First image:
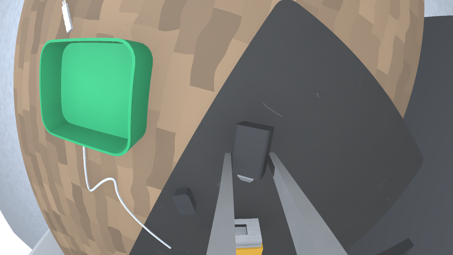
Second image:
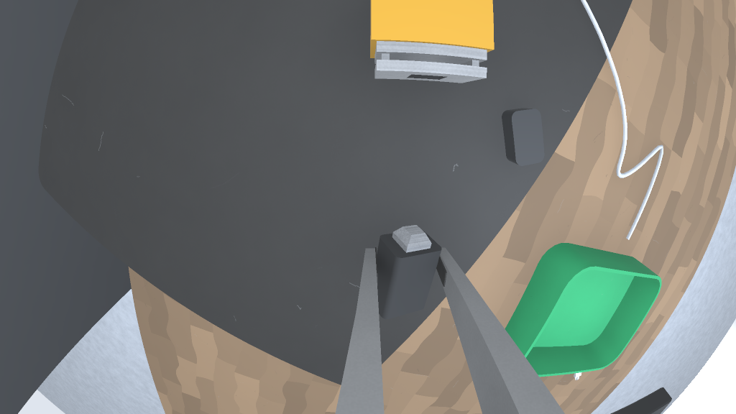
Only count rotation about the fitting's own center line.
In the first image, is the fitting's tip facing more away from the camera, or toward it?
Away
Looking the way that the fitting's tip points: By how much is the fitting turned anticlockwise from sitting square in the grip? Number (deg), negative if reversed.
-24.2
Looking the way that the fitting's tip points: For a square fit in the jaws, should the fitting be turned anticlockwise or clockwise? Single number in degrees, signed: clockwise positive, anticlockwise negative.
-24.2
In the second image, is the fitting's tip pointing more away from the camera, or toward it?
Toward
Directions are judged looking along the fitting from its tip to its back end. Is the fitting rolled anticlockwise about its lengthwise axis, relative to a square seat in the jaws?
Yes
